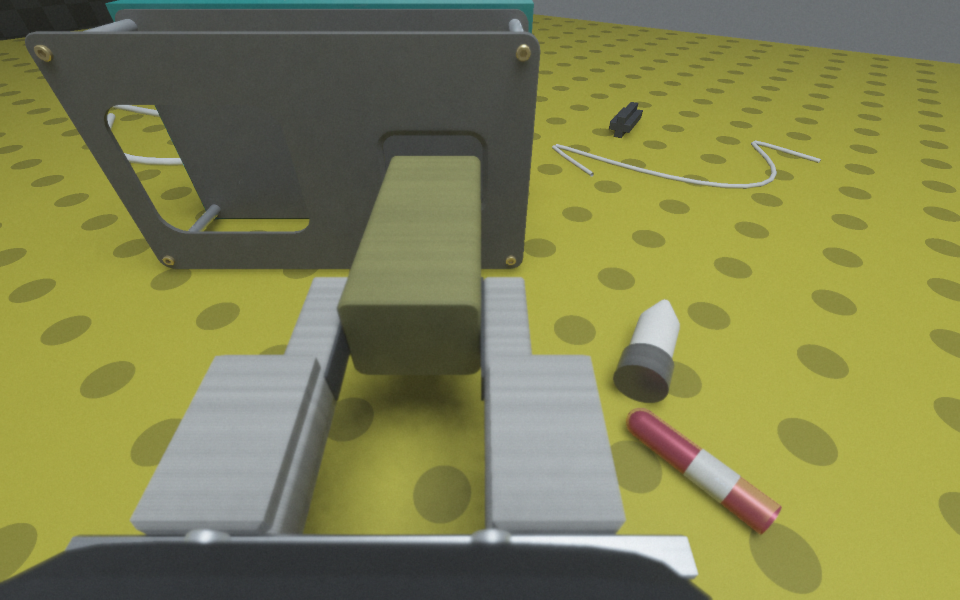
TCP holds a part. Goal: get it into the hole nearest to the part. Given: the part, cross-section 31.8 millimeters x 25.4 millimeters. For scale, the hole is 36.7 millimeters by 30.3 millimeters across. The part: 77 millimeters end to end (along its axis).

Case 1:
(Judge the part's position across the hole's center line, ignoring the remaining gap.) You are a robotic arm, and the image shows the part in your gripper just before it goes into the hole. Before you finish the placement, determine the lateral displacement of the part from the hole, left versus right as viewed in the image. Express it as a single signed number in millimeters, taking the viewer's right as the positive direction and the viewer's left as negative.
+2 mm
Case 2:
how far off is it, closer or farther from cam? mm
farther, 1 mm
